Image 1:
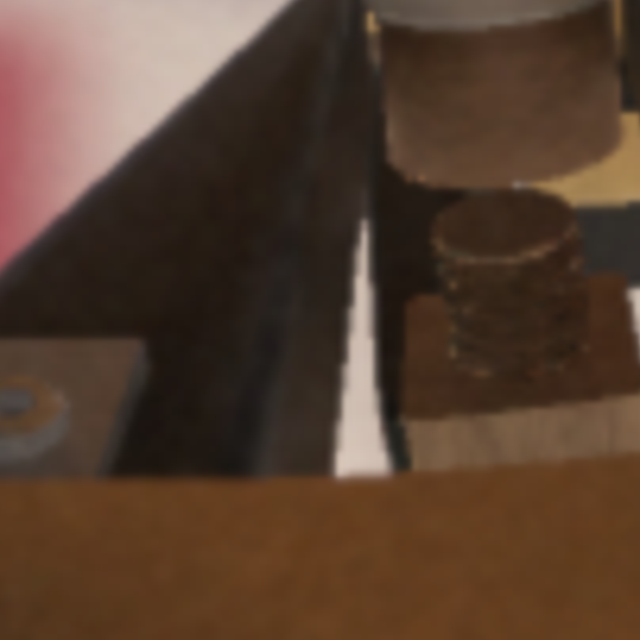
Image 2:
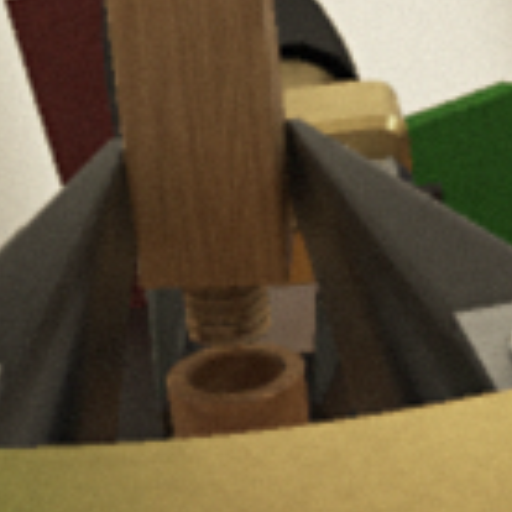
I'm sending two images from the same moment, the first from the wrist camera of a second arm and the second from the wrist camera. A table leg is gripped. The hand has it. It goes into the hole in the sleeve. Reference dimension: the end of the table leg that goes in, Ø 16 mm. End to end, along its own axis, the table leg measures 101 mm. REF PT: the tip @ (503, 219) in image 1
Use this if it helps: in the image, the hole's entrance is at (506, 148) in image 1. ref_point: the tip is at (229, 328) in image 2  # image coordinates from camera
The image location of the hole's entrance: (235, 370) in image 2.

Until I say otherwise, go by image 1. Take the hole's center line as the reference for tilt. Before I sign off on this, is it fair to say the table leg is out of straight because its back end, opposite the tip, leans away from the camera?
Yes

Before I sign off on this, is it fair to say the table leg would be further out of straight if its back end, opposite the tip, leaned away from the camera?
Yes

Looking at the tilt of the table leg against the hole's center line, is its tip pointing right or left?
left

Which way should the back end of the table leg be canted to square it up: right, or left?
It should be canted left.

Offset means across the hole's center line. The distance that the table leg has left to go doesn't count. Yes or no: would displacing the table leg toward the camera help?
No

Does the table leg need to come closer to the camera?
No.
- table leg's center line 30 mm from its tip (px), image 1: (533, 438)
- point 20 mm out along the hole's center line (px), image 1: (520, 311)
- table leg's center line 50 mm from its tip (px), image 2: (202, 74)
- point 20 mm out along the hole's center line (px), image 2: (223, 271)
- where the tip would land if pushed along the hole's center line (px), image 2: (233, 359)
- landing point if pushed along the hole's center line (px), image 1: (498, 163)
